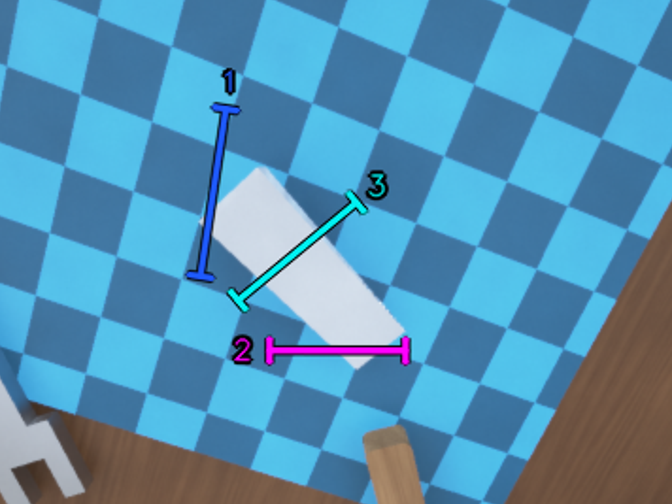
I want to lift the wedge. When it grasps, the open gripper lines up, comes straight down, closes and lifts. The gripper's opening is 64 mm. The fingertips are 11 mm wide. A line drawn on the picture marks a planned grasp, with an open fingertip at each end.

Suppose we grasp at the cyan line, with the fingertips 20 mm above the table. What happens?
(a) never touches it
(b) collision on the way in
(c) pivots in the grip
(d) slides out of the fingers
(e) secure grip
e
